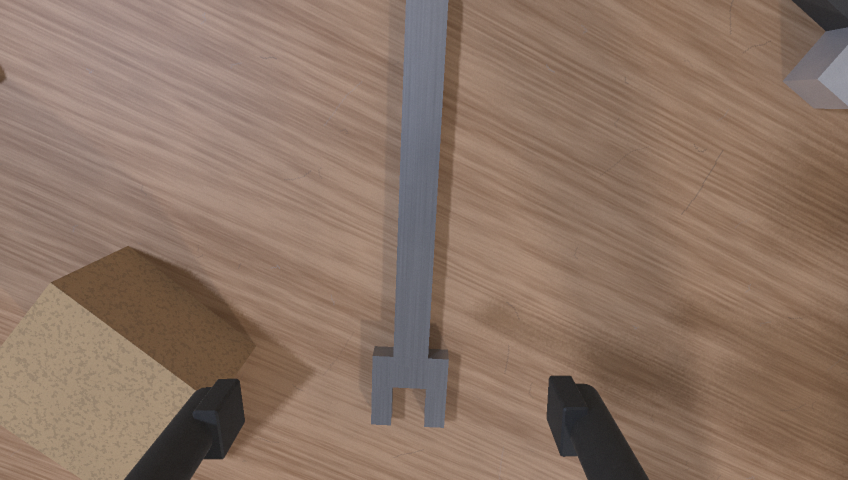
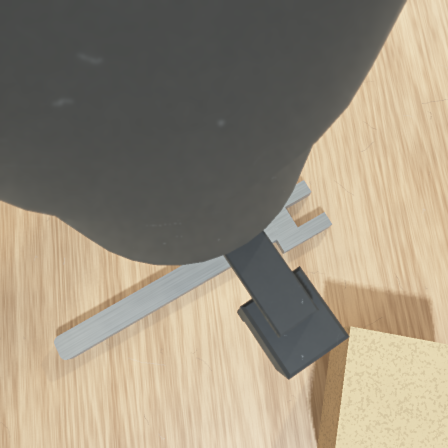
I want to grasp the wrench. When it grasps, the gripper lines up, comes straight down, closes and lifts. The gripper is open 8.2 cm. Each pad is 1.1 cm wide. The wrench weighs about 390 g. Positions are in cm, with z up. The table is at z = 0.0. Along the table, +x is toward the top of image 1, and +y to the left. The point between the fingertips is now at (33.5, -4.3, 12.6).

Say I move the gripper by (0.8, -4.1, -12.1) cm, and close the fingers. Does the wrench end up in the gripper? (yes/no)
no

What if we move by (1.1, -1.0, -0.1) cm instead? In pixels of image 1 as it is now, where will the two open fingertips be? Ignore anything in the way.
(277, 362) and (587, 358)

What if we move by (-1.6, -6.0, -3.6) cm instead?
(455, 379) and (691, 377)
